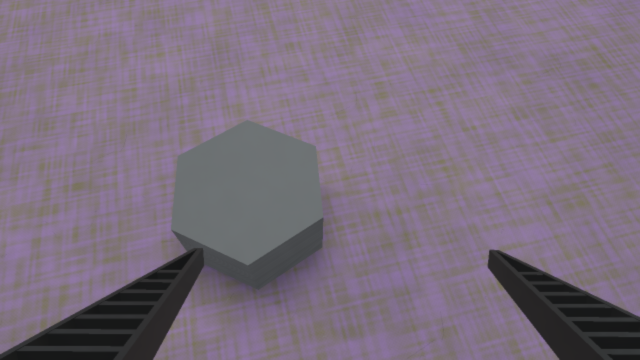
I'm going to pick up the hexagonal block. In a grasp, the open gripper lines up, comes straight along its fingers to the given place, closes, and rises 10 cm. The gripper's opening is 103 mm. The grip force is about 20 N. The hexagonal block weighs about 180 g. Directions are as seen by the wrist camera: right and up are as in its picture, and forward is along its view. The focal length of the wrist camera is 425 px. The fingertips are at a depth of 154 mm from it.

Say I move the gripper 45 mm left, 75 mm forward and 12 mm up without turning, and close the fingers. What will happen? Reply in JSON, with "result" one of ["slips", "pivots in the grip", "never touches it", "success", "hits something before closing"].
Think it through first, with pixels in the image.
Open fingertips: [158, 209] and [349, 210]
Their height above the table: 27 mm
Way in: clear.
The fingers overlap it by 22 mm from their tips.
Width at the pads: 76 mm
Once gripped, the pads press on it head-on.
Weight: about 180 g
Center of mass: [252, 203]
The pads can hold that.
Answer: {"result": "success"}
